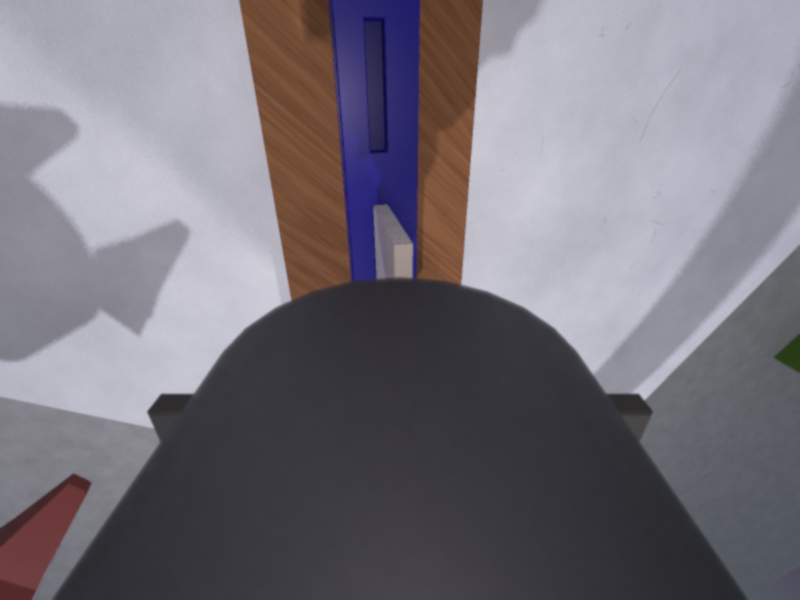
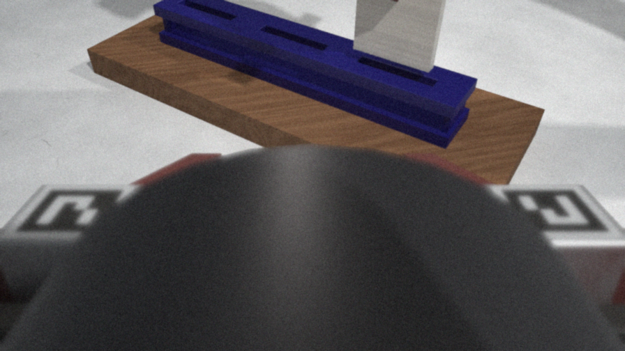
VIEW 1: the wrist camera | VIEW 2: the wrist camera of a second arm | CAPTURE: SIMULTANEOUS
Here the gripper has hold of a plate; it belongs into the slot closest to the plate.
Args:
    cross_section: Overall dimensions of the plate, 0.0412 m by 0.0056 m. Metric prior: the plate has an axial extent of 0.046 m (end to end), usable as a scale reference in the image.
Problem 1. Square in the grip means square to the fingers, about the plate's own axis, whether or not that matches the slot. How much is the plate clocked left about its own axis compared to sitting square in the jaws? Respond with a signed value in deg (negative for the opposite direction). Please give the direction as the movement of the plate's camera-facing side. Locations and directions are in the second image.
-1
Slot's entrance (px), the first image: (382, 252)
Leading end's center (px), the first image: (382, 253)
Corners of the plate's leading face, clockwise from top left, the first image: (373, 205), (387, 204), (389, 295), (377, 296)
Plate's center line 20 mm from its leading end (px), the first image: (390, 272)
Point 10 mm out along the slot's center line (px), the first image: (386, 260)
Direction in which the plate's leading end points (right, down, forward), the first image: [-0.19, -0.47, 0.86]
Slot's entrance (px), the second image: (396, 70)
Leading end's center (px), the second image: (392, 58)
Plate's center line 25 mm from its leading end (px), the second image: (398, 10)
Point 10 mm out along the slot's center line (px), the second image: (398, 52)
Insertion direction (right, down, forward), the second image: [-0.01, 0.73, 0.68]
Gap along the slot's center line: 0.0068 m
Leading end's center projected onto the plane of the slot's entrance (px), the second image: (390, 70)
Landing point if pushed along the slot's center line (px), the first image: (379, 247)
